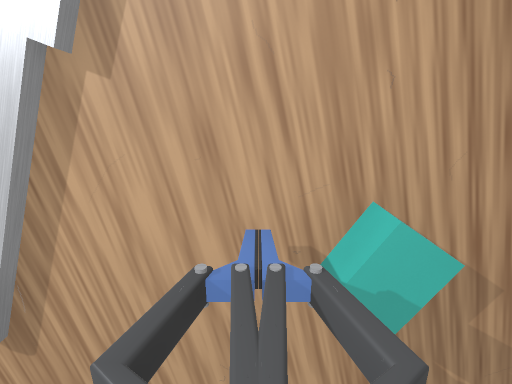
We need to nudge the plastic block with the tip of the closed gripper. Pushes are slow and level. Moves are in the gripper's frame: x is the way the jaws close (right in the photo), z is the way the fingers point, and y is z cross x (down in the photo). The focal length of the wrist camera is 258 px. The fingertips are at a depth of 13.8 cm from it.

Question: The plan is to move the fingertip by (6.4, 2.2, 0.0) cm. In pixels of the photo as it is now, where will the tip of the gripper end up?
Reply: (372, 272)

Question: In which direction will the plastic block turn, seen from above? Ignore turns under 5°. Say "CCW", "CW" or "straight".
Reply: CCW

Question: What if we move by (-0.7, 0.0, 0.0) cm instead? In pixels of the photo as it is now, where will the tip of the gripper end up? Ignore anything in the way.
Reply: (244, 237)

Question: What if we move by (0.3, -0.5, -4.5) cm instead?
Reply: (266, 280)

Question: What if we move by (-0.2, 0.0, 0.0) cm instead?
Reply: (254, 237)

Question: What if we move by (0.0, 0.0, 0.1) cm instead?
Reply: (258, 236)

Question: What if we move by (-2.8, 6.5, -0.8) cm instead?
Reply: (210, 346)
